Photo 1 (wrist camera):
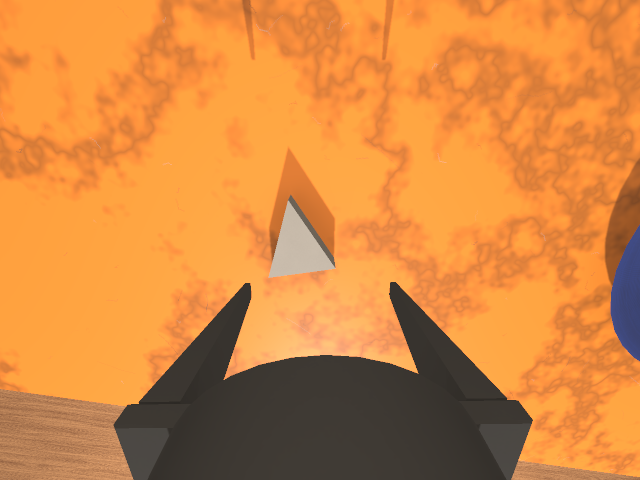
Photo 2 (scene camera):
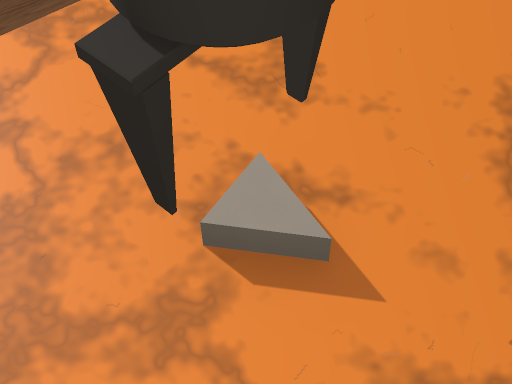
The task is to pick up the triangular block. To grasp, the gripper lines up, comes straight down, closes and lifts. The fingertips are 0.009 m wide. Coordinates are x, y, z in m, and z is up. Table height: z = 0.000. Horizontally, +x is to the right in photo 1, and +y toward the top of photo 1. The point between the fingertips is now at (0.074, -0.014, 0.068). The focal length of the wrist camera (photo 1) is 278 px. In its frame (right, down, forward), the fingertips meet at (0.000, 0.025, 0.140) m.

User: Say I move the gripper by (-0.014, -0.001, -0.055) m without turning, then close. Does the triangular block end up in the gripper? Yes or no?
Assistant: Yes
